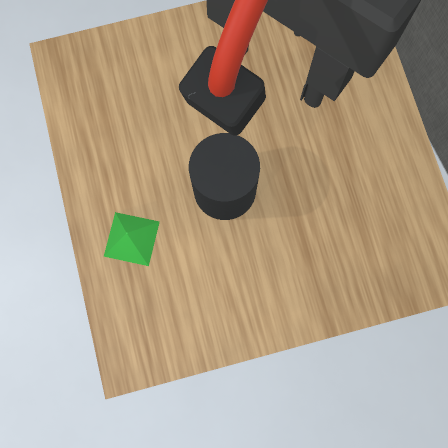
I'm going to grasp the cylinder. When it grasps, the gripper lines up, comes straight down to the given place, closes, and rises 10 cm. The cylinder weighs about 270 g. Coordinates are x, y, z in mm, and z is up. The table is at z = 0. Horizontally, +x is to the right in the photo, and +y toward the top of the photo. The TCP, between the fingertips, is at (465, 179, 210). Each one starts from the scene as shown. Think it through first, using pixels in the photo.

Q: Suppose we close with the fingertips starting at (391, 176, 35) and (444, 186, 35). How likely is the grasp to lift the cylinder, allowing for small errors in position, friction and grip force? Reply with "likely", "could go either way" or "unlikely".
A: Open fingertips: (190, 155) and (240, 145)
Their height above the table: 35 mm
Way in: clear.
The fingers overlap it by 47 mm from their tips.
They meet a corner or a slope.
That's too steep for friction to hold.
Answer: unlikely

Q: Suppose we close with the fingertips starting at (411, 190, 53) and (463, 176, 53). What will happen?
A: Open fingertips: (208, 136) and (260, 149)
Their height above the table: 53 mm
Way in: clear.
The fingers overlap it by 29 mm from their tips.
They meet a corner or a slope.
That's too steep for friction to hold.
Answer: It slips out as the fingers close.

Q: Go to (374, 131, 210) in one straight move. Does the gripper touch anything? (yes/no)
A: Path of the gripper's tip: (273, 74) to (150, 136)
Height above the table: 210 mm to 210 mm
Nothing is in the way.
Answer: no
